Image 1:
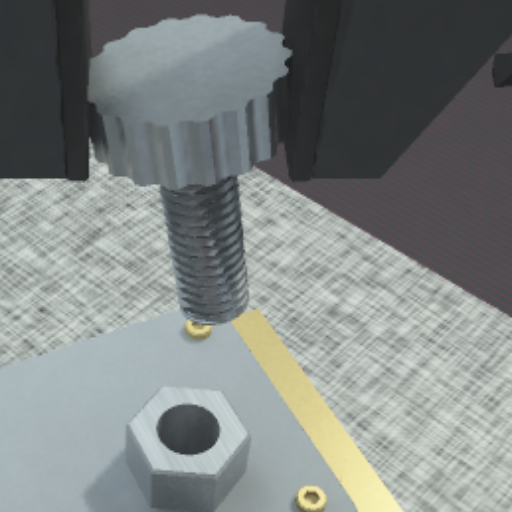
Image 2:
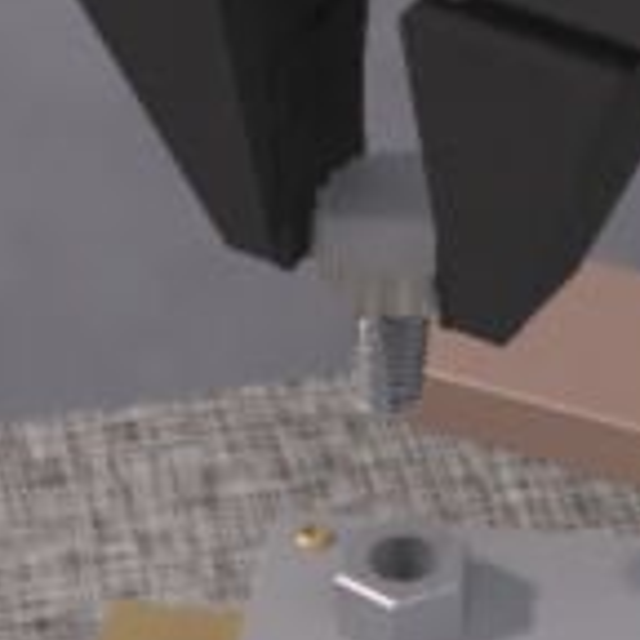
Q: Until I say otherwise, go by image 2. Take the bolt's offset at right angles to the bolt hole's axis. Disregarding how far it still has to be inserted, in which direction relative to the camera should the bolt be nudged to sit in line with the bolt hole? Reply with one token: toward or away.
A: toward

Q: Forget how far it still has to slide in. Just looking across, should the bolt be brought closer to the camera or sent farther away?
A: closer

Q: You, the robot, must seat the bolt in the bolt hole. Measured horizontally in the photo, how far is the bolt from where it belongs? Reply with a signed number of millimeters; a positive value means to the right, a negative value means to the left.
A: -1.7 mm

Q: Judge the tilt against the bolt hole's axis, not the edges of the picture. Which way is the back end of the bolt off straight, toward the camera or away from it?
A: Toward the camera, by 9°.

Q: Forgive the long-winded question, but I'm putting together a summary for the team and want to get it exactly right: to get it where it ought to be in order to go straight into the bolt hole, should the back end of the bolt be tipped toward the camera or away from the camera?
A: Away

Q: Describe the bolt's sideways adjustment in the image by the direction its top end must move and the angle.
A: Left, 5°
